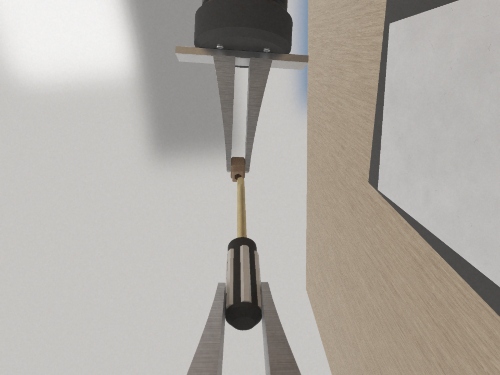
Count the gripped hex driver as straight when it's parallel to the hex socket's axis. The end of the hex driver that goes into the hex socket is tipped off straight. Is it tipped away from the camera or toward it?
toward
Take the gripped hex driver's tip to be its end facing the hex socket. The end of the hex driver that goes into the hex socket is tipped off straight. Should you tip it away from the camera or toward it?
away
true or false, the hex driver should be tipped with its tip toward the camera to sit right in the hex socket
false
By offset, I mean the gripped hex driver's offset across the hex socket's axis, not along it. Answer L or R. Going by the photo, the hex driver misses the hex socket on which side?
R
